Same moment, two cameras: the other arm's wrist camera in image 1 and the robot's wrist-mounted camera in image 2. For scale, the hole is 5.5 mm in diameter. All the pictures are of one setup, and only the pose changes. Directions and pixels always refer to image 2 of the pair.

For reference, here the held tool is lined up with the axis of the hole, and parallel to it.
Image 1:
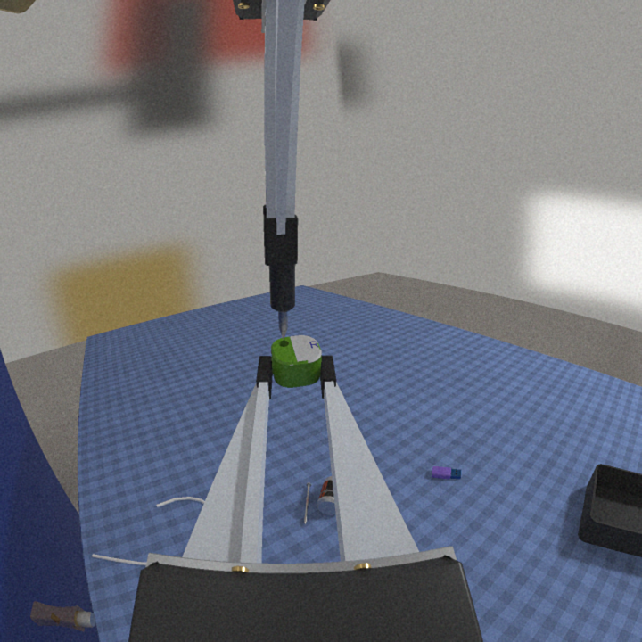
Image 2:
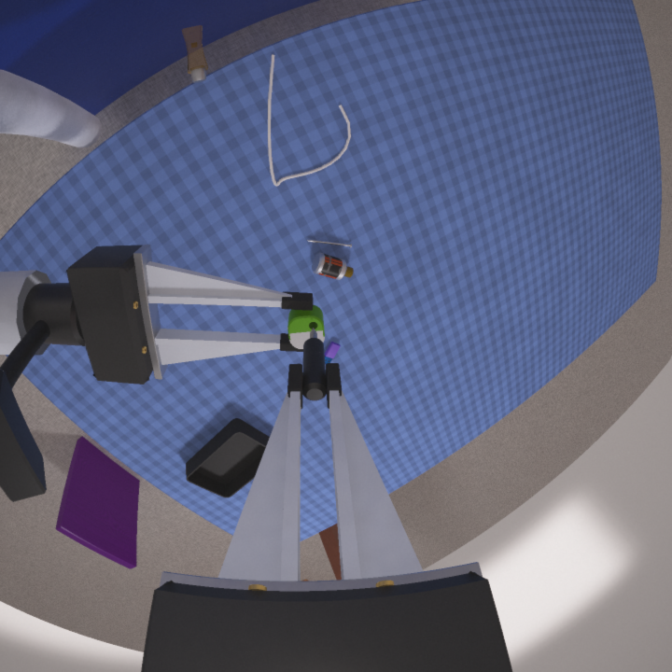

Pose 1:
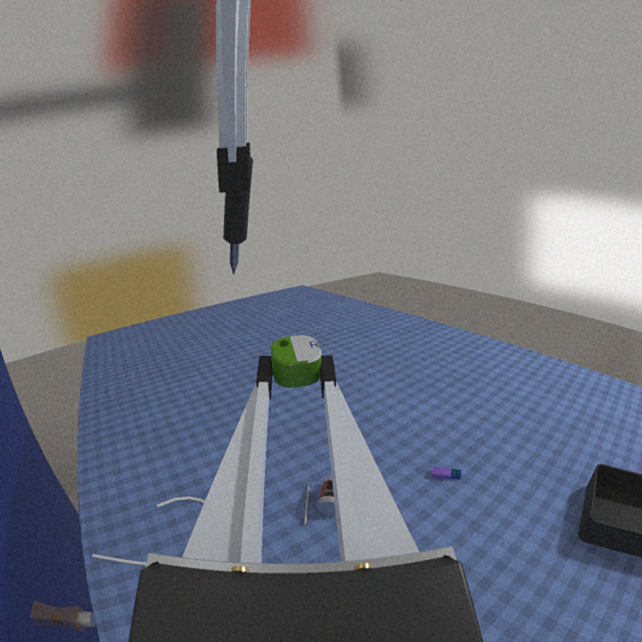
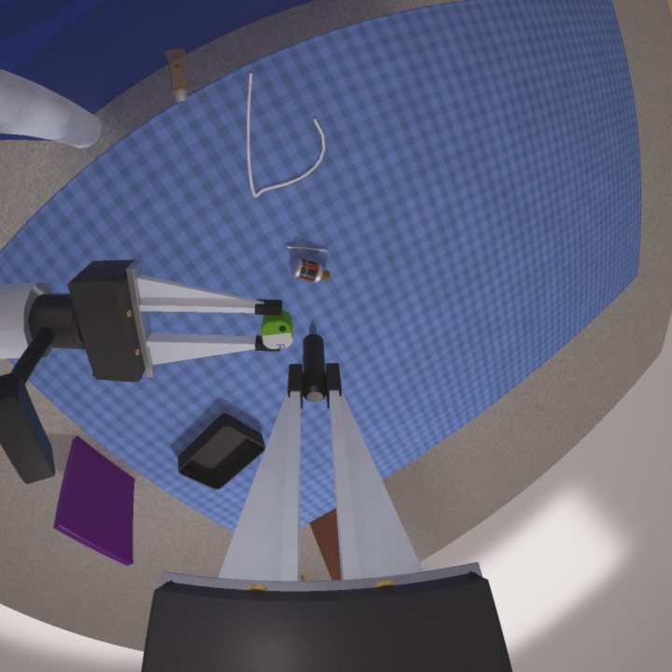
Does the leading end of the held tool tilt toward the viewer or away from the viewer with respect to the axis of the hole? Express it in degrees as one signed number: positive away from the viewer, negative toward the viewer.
-6

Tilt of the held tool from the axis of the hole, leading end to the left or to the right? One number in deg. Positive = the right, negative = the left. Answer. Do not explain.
1
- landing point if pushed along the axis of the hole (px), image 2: [311, 297]
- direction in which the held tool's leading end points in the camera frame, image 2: [-0.06, -0.65, 0.75]
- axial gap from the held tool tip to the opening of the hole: 30.4 mm

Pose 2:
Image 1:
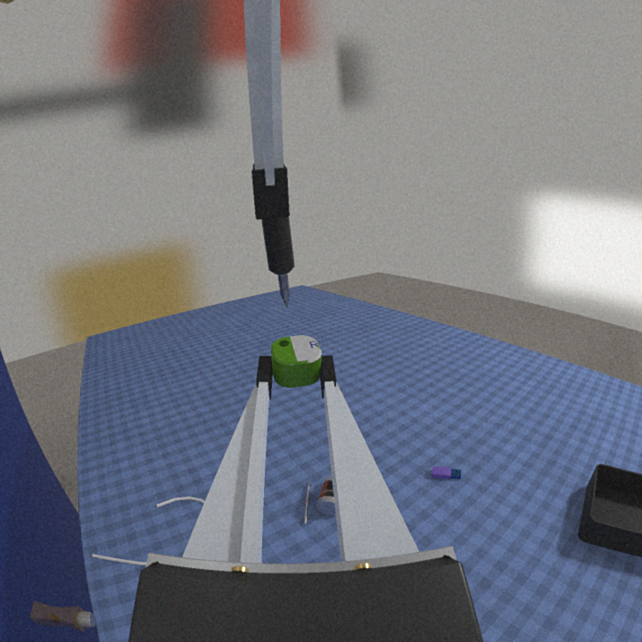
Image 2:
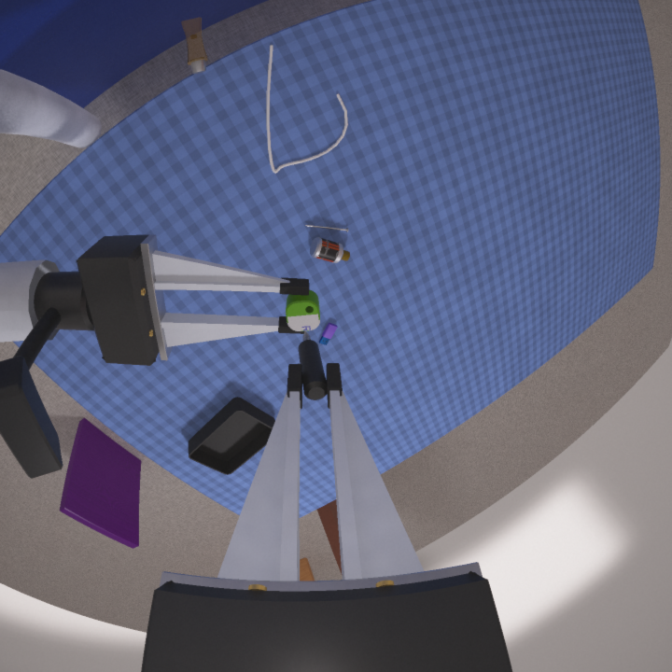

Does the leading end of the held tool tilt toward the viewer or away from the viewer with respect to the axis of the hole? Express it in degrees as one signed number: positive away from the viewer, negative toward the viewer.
6

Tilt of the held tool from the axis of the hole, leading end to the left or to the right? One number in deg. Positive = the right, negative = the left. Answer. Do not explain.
-5
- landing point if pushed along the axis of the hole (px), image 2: [305, 312]
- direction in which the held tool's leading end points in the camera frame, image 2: [-0.15, -0.51, 0.85]
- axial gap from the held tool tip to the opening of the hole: 22.7 mm

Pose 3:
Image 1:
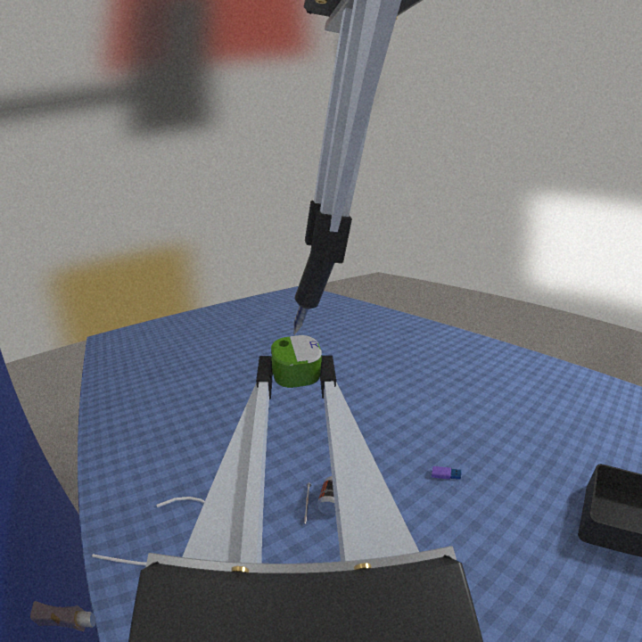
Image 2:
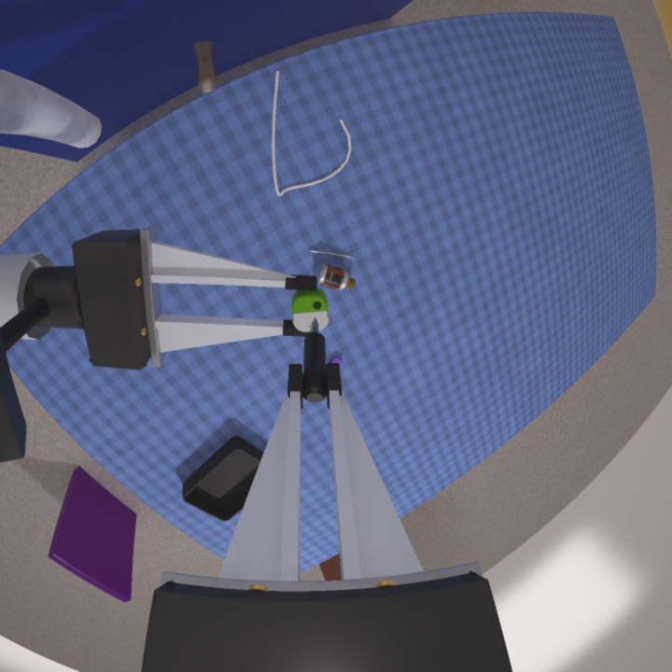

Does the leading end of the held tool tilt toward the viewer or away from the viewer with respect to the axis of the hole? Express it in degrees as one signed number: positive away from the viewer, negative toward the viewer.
-17

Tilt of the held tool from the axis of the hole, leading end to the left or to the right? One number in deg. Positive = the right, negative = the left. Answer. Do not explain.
2
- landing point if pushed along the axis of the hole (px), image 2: [314, 313]
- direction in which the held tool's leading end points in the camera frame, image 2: [-0.03, -0.69, 0.72]
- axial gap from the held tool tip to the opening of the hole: 6.3 mm
